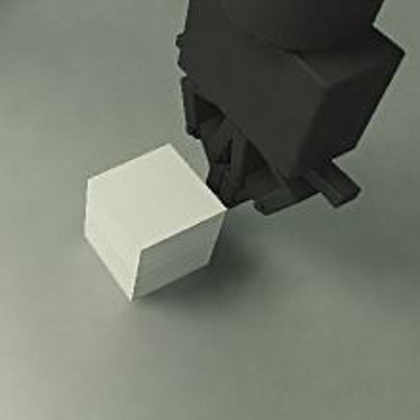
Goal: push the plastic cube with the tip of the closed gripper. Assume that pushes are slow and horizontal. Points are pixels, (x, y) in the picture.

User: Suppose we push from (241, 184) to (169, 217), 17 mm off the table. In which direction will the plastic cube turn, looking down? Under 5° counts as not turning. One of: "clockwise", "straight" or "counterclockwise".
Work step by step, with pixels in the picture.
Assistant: In the picture, it goes mostly left.
The center of mass is at (150, 223).
The push's line passes through the center of mass.
Pushing left, through the center of mass, slides it with almost no turn.
Answer: straight
